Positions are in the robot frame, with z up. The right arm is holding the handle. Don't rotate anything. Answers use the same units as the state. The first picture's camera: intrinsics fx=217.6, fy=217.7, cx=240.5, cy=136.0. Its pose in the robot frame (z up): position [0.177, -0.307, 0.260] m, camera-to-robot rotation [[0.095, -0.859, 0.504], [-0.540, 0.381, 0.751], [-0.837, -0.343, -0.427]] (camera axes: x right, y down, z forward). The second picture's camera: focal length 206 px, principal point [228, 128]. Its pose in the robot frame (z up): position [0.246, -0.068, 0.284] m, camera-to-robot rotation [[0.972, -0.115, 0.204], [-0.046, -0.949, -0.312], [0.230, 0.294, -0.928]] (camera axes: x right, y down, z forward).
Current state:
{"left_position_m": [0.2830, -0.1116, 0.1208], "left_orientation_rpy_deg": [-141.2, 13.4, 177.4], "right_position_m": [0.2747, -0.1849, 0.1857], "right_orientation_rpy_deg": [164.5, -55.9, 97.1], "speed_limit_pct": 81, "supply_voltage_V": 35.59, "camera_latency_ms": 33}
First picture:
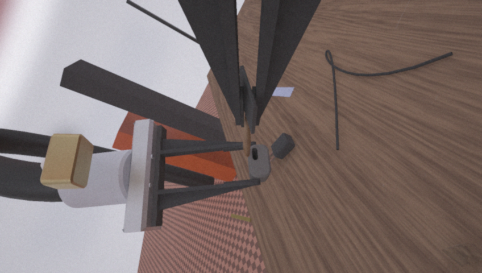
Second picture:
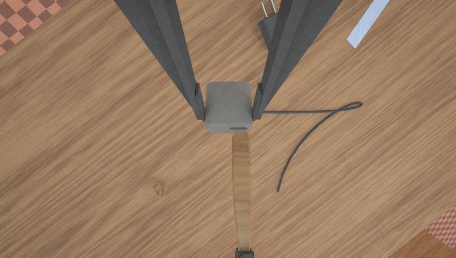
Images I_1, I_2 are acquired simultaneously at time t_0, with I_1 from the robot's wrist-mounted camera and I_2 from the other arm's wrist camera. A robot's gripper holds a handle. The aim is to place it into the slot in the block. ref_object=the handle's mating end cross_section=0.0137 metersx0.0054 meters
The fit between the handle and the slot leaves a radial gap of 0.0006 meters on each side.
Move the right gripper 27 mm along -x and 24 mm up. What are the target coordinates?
[0.2477, -0.1849, 0.2097]
